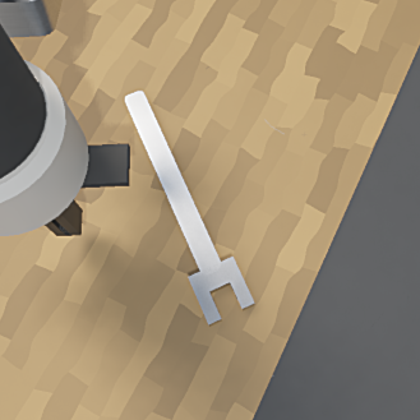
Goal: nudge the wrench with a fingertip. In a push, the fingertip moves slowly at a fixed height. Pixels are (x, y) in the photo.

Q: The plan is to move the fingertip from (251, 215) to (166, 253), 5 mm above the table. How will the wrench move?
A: It slides, and turns clockwise by about 25° (seen from above).
